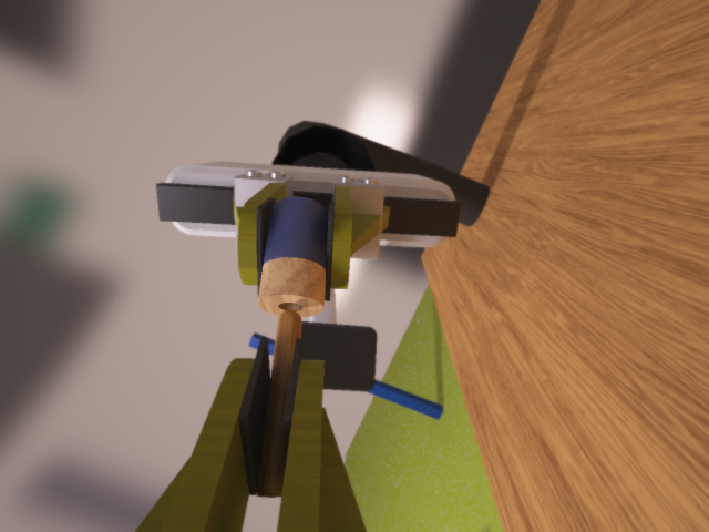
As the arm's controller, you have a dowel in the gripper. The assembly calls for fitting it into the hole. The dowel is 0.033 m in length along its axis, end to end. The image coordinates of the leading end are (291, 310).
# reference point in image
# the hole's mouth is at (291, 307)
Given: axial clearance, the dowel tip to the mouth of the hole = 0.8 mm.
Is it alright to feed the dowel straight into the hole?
Yes. It's lined up and straight, so push it straight in.
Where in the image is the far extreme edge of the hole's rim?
(290, 311)
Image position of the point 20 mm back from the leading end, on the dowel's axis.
(279, 412)
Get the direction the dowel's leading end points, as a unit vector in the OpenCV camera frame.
[0.02, -0.89, 0.45]
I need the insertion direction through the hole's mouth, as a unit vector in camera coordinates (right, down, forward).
[0.01, -0.89, 0.45]
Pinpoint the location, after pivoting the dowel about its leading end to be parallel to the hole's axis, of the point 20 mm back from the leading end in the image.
(281, 412)
